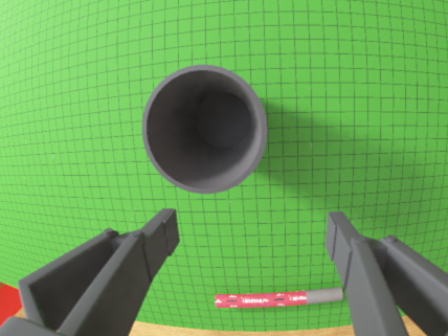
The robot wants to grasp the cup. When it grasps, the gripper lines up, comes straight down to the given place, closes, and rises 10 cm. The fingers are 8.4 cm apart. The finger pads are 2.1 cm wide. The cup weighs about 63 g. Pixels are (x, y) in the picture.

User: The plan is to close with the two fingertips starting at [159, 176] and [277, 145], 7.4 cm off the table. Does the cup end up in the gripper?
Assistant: Yes.
